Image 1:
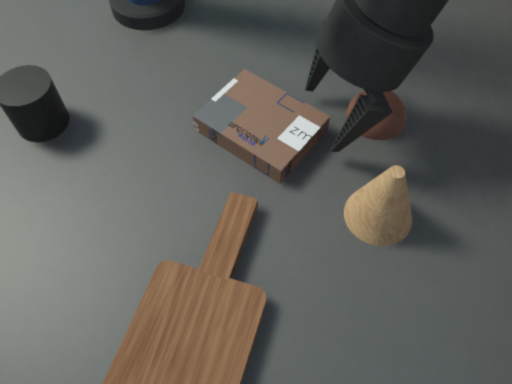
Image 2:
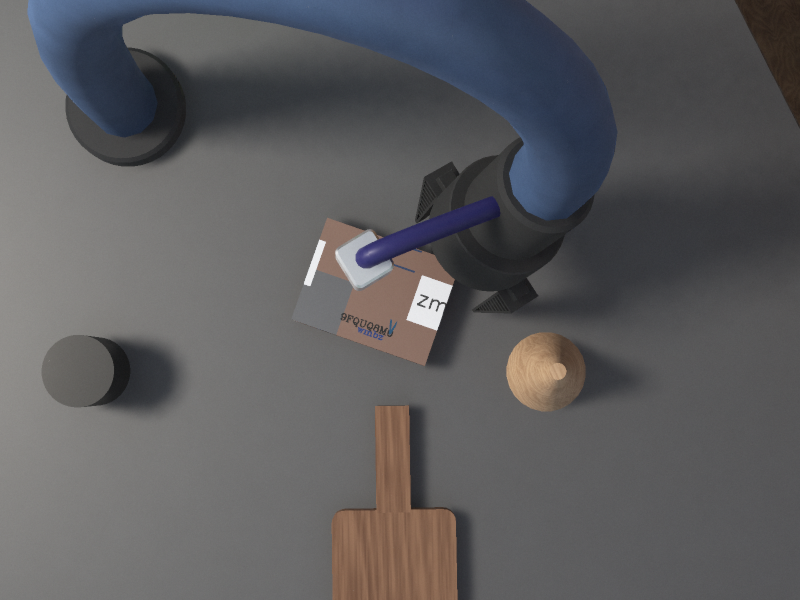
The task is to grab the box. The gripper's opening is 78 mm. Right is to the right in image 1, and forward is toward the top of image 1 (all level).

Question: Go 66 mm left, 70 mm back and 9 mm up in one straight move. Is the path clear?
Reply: No
